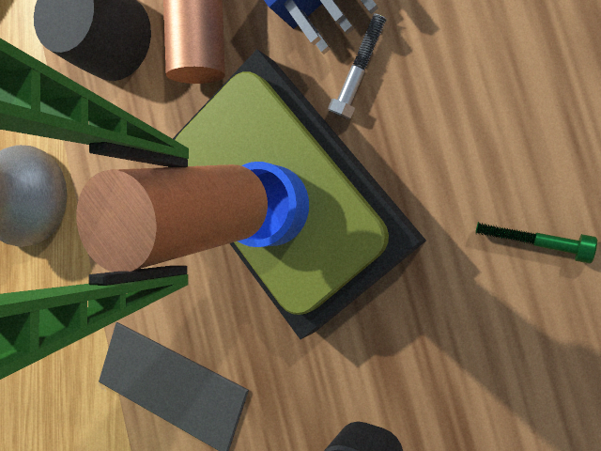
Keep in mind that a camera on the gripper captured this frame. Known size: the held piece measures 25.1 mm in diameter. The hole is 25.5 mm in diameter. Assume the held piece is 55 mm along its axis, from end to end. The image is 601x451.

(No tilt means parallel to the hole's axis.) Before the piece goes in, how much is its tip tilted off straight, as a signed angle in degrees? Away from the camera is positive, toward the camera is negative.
-3°
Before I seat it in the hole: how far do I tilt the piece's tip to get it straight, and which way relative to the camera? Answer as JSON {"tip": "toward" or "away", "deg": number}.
{"tip": "away", "deg": 3}
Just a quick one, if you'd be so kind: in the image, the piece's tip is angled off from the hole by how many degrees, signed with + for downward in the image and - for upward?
-8°
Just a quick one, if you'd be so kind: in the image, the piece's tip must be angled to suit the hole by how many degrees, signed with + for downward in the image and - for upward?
+8°
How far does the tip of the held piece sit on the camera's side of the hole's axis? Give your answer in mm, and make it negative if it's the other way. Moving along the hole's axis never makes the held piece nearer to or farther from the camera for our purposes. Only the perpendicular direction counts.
0.1
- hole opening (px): (256, 204)
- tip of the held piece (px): (234, 202)
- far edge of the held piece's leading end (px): (202, 199)
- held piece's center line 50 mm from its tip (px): (127, 219)
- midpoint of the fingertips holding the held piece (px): (181, 216)
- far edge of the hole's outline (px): (225, 201)
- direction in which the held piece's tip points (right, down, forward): [0.42, -0.12, 0.90]
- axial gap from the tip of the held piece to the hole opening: 17.0 mm
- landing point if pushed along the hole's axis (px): (256, 204)
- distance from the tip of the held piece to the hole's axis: 0.2 mm
